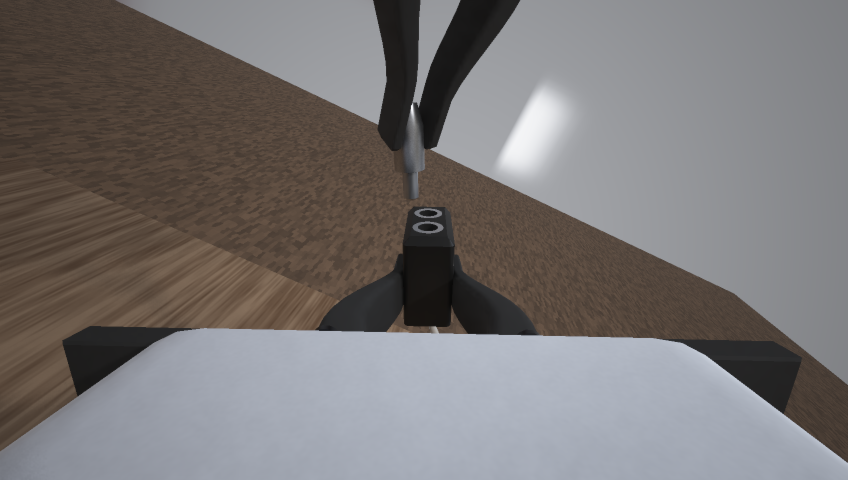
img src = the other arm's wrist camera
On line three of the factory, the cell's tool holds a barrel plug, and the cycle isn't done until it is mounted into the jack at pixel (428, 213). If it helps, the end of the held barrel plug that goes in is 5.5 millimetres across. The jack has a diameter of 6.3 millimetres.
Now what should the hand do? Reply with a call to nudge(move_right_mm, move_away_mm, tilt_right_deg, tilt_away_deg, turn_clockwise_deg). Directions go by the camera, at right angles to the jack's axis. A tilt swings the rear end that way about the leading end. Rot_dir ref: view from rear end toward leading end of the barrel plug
nudge(6.0, -9.5, 3, 1, 0)
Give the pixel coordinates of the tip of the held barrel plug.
[411, 198]
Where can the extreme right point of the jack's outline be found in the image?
[437, 213]
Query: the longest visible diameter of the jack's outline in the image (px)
18
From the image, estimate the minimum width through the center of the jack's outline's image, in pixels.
6
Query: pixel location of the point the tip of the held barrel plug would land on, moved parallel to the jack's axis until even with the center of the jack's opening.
[411, 204]
